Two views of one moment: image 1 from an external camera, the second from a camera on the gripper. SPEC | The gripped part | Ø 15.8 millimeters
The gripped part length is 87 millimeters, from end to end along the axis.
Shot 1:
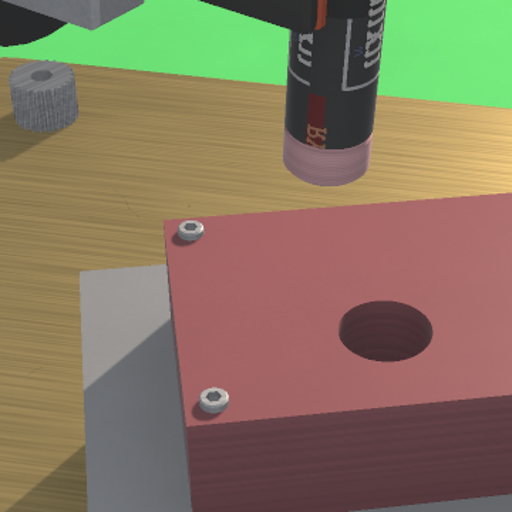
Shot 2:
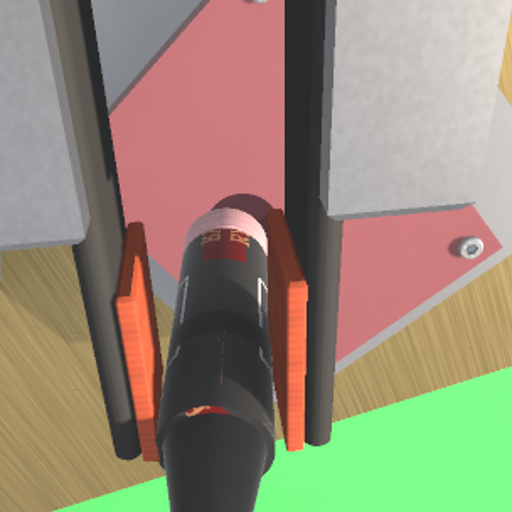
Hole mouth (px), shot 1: (385, 330)
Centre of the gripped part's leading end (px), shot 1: (325, 163)
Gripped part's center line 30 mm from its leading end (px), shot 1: (337, 17)
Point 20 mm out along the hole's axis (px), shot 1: (389, 248)
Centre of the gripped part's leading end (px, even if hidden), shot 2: (225, 244)
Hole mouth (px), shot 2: (242, 230)
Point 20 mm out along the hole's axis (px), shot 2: (241, 267)
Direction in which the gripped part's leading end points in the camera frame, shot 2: [0.07, -0.67, 0.74]
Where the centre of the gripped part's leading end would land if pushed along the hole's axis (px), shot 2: (229, 180)
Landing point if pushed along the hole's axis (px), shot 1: (323, 315)
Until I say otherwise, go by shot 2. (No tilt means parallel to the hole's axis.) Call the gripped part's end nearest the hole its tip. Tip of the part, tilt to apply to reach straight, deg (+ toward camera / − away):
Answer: -4°
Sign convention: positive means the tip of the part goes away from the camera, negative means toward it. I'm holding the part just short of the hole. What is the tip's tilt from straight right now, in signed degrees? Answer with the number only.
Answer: -4
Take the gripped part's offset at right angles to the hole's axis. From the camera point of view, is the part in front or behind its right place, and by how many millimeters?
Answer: In front, 12 mm
